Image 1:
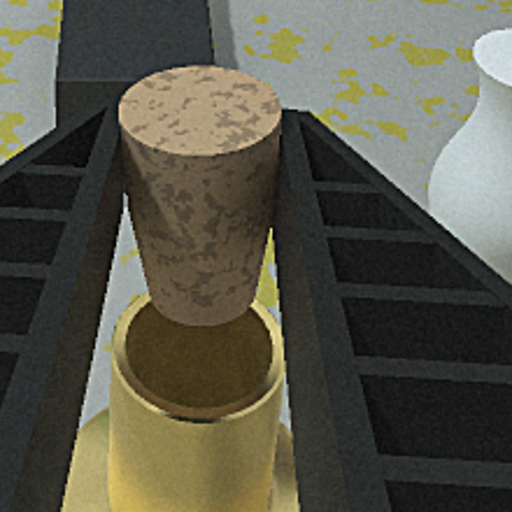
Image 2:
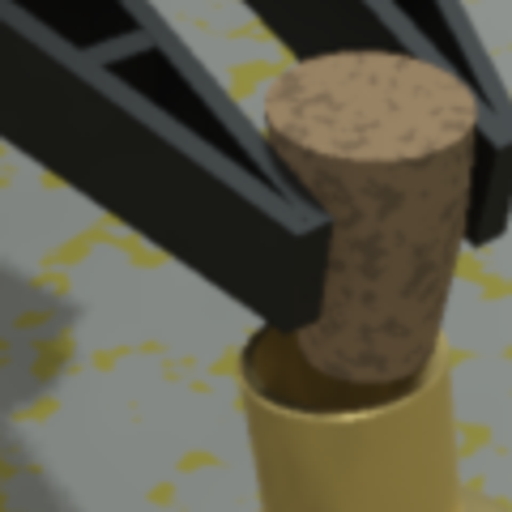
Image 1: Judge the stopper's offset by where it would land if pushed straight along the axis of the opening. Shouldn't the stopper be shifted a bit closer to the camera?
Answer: Yes

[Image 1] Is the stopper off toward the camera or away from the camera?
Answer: away from the camera

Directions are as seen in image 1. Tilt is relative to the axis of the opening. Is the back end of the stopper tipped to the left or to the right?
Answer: left

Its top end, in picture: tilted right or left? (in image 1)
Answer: left

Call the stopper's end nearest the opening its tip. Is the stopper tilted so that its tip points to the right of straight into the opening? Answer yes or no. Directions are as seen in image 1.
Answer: yes

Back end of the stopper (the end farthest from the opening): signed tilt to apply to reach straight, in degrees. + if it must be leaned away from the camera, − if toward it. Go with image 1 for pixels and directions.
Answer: -5°
